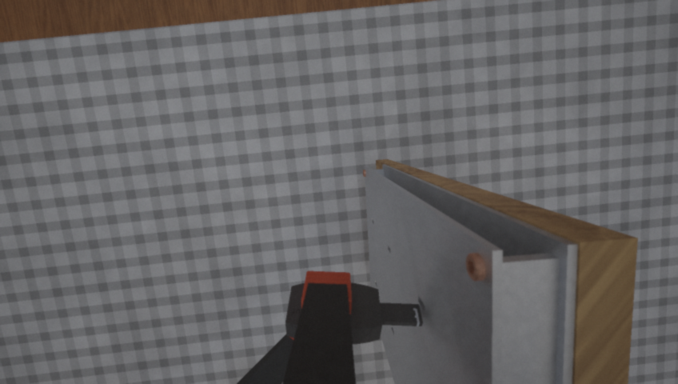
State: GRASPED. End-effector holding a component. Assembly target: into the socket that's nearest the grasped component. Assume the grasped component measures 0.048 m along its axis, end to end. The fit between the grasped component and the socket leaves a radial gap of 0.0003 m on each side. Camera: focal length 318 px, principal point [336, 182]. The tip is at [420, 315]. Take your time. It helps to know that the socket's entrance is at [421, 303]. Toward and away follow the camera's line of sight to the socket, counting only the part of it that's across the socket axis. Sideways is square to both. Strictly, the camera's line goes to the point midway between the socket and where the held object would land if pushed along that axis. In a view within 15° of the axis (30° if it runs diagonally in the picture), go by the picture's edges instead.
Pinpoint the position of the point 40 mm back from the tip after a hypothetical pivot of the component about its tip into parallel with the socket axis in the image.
[310, 324]
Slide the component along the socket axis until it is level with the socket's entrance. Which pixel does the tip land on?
[422, 314]
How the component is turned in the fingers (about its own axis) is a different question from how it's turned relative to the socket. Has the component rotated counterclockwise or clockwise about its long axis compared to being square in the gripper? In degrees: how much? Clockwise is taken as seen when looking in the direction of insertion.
clockwise, 15 degrees
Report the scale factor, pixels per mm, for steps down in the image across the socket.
3.0
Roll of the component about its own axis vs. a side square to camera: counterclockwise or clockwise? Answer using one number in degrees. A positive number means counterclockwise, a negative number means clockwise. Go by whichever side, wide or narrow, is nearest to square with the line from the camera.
34
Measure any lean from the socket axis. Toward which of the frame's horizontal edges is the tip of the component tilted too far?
Toward the bottom edge
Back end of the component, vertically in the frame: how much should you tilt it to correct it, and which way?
6°, down
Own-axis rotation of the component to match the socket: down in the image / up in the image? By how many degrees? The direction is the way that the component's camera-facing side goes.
up, 27 degrees
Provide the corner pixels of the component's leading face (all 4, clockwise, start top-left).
[419, 304], [423, 323], [422, 326], [418, 307]
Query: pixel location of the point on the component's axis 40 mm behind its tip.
[311, 310]
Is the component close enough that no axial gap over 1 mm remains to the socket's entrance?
yes
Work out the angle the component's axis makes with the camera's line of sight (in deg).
76 degrees
